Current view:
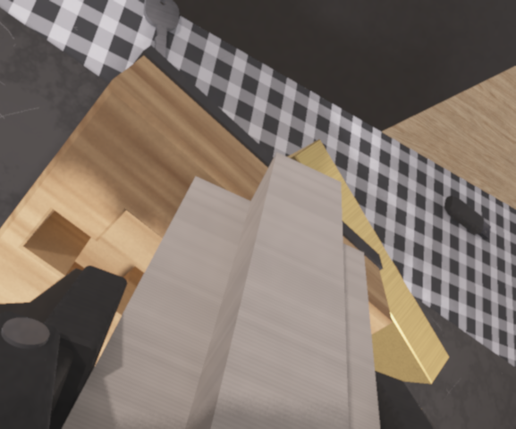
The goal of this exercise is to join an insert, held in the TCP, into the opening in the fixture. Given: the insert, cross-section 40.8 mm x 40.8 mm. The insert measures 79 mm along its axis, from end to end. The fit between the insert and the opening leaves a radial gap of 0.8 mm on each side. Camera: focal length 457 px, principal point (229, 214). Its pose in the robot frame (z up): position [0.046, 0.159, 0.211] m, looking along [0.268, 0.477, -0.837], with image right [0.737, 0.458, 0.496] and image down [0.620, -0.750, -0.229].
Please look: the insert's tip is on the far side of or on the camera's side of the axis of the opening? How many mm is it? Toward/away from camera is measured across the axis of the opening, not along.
Camera's side, 30.9 mm
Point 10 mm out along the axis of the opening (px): (90, 304)

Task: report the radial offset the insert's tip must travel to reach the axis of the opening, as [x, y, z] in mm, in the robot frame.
[-19.1, -22.3, -35.3]
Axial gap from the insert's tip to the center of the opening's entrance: 1.5 mm

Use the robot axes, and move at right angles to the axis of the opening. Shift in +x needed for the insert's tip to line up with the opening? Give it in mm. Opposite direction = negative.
-19.1

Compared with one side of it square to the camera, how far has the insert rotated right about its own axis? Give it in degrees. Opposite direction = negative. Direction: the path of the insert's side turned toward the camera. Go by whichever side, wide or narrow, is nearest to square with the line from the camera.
15

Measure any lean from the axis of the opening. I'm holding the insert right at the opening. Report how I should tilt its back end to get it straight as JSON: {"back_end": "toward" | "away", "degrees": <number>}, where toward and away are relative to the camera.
{"back_end": "toward", "degrees": 3}

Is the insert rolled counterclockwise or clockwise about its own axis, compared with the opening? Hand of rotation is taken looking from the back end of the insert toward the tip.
Counterclockwise

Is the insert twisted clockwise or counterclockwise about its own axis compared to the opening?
Counterclockwise
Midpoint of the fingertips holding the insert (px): (229, 374)
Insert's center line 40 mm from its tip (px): (237, 380)
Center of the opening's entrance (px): (104, 278)

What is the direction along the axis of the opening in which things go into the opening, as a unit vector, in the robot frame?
[0.00, 0.85, -0.53]

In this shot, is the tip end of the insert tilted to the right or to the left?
It's tilted to the right.

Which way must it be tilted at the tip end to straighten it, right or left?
left
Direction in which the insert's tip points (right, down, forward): [0.19, -0.54, 0.82]
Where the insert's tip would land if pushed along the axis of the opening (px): (267, 231)
